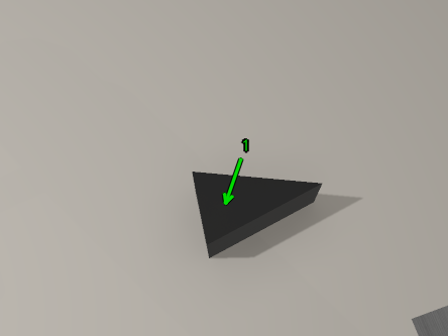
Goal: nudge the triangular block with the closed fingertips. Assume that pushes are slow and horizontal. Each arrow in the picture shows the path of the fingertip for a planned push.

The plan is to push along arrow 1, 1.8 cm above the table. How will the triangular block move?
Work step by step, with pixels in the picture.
The push goes from [240, 159] to [225, 202].
In the picture, it goes mostly down.
The center of mass is at [240, 208].
The push's line passes left of the center of mass.
Pushing down, left of the center of mass, turns it counterclockwise.
Answer: It slides, and turns counterclockwise by about 25° (seen from above).
